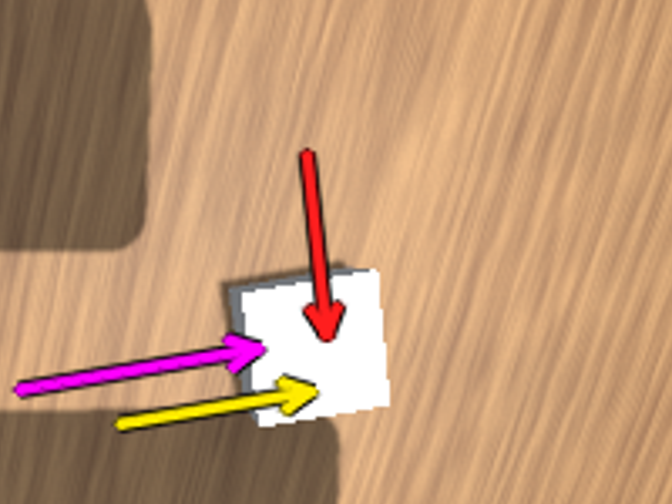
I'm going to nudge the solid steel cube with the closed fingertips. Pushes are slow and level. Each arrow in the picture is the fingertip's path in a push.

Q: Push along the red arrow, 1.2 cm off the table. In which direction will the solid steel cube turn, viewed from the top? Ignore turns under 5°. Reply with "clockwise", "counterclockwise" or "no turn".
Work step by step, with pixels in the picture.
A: The push goes from (307, 154) to (326, 335).
In the picture, it goes mostly down.
The center of mass is at (305, 343).
The push's line passes right of the center of mass.
Pushing down, right of the center of mass, turns it clockwise.
Answer: clockwise
